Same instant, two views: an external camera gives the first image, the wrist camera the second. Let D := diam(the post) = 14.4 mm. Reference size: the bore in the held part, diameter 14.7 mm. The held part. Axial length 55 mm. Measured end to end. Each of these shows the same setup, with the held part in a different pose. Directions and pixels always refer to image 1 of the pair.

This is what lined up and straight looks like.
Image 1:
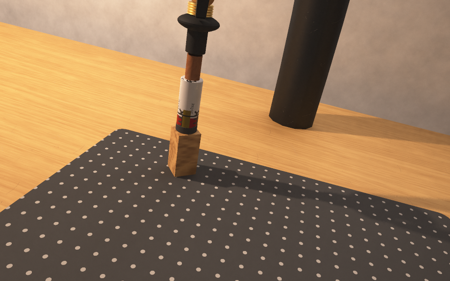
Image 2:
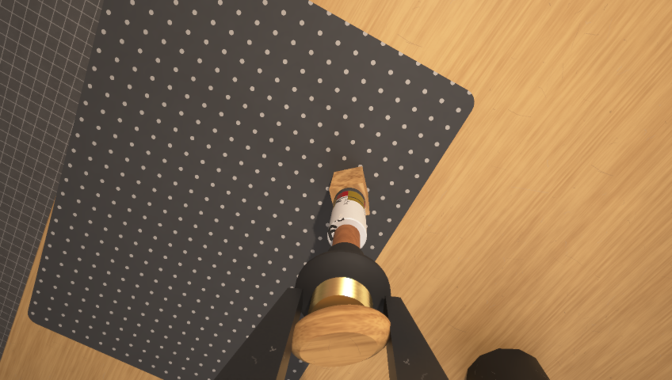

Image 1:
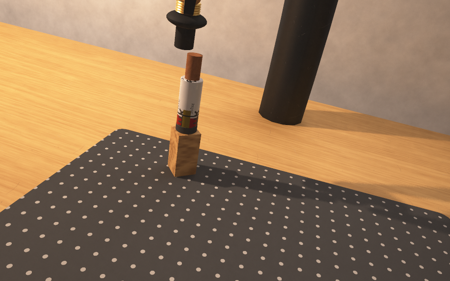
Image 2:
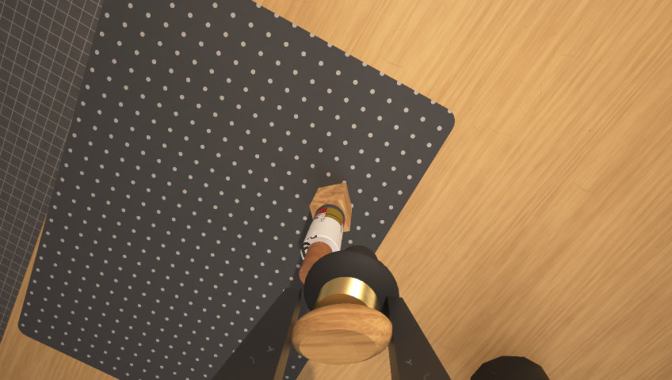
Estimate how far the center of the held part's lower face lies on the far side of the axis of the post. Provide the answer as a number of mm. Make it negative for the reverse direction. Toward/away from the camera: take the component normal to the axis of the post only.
+20.2

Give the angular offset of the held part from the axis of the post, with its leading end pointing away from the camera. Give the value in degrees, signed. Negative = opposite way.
+6

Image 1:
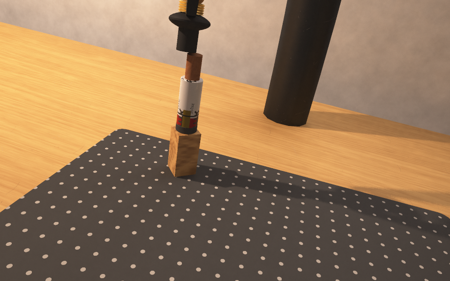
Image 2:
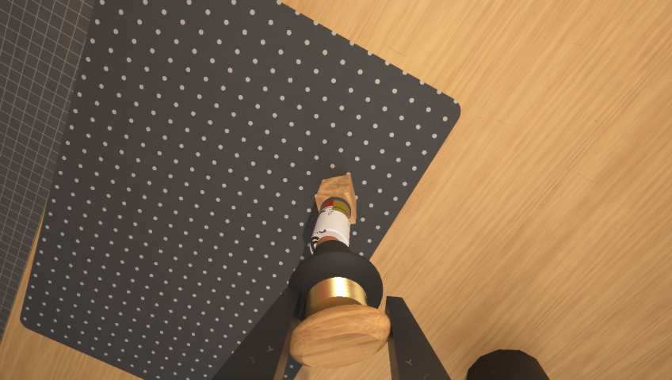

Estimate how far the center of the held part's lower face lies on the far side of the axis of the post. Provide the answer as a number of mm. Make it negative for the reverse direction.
+2.3

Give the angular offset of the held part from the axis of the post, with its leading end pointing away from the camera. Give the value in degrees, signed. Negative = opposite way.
-8
